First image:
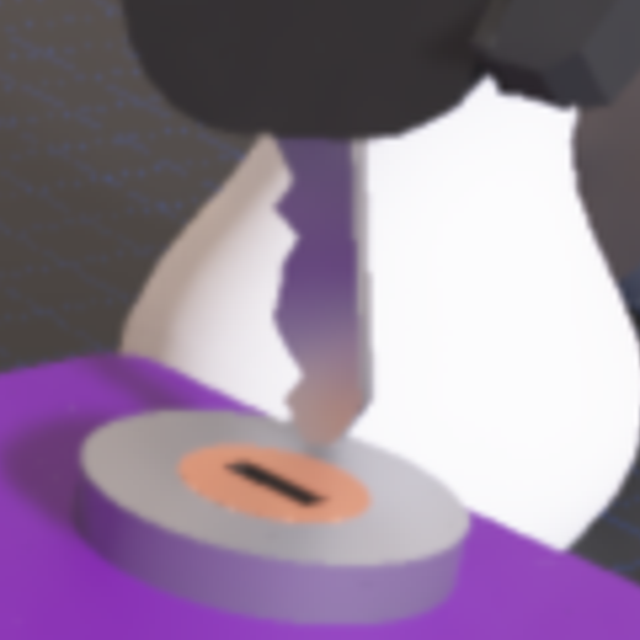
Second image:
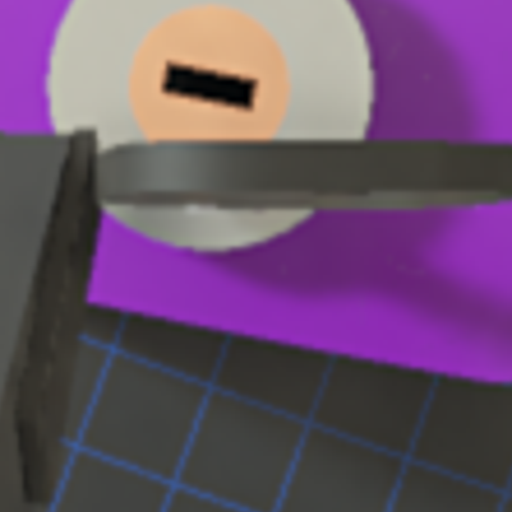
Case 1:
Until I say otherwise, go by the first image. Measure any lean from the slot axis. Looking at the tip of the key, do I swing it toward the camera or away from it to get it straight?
Away

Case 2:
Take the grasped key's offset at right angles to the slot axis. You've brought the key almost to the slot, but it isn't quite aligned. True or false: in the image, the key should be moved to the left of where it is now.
True

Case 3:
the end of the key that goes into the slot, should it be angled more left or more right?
left

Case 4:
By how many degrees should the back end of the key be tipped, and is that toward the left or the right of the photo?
13.2°, toward the right.

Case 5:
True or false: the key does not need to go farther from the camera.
True

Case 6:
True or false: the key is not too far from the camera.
False
